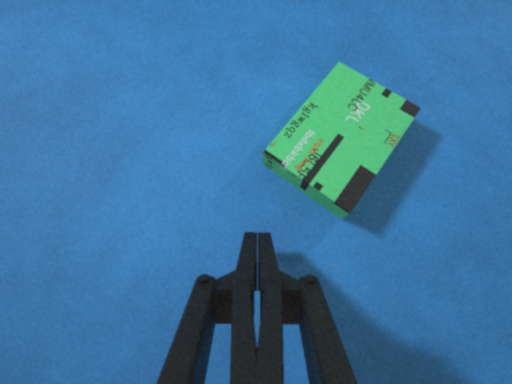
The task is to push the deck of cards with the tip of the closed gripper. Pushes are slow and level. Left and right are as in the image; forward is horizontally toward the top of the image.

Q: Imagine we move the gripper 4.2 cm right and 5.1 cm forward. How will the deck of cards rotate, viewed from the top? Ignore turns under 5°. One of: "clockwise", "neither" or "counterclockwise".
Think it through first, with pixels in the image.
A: The push goes from (257, 244) to (321, 165).
In the image, it goes mostly up.
The center of mass is at (340, 136).
The push's line passes through the center of mass.
Pushing up, through the center of mass, slides it with almost no turn.
Answer: neither

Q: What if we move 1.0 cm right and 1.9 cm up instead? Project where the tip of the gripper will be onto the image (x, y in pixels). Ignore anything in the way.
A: (275, 241)

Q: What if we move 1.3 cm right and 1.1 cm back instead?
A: (280, 263)
